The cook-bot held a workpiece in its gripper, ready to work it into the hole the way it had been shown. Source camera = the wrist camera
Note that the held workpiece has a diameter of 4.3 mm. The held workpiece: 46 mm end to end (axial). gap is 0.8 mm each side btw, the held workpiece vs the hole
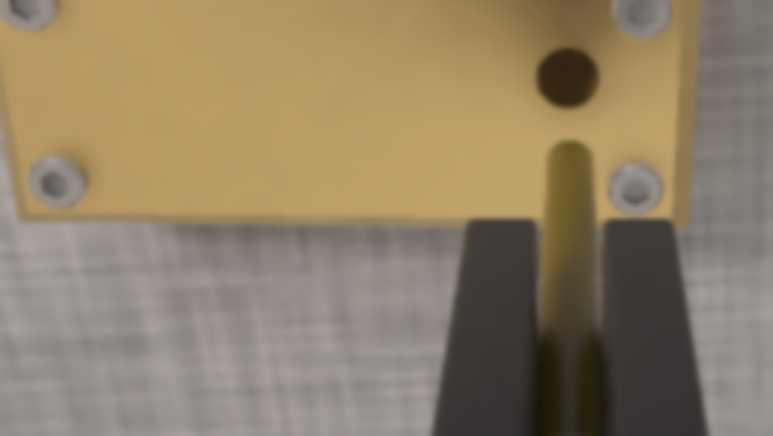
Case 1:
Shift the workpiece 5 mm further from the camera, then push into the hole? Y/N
No. That move goes the wrong way. Move the workpiece 5 mm nearer to the camera. Then slide it straight in.
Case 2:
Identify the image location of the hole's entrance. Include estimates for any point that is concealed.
(567, 78)
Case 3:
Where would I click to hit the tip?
(570, 161)
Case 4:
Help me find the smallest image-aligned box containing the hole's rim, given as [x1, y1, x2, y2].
[535, 47, 599, 109]
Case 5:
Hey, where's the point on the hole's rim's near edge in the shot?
(567, 47)
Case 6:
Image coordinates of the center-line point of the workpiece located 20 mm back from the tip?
(570, 264)
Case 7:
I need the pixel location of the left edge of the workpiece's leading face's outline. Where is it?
(545, 161)
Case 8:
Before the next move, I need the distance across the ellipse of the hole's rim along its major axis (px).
65
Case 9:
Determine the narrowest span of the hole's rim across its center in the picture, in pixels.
61
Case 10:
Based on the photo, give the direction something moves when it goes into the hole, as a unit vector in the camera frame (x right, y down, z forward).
[0.00, -0.47, 0.88]
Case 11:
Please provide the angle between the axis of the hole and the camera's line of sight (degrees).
20
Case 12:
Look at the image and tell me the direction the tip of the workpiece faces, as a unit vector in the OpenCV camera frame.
[0.00, -0.47, 0.88]
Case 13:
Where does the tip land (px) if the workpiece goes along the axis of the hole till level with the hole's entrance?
(570, 125)
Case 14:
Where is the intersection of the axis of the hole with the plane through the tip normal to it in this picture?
(567, 112)
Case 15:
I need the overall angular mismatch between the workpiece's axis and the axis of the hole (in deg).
0
